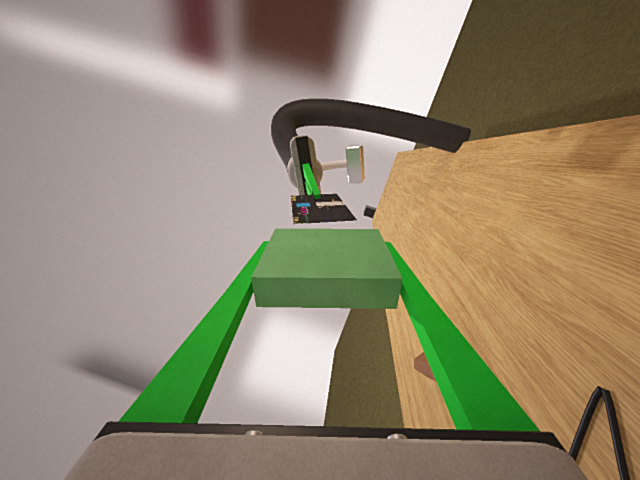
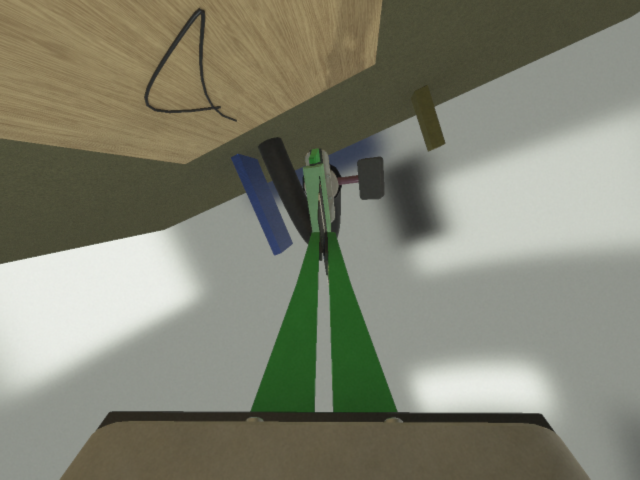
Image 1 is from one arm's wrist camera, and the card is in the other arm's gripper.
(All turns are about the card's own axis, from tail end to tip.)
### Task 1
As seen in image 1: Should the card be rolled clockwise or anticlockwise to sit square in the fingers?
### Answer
anticlockwise
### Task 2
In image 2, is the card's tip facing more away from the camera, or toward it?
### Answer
away
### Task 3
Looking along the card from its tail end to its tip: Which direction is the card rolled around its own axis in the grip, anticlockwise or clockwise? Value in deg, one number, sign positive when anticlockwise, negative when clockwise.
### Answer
+7.4
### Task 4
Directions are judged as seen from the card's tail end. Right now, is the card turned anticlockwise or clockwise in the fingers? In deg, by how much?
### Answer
7.4° anticlockwise
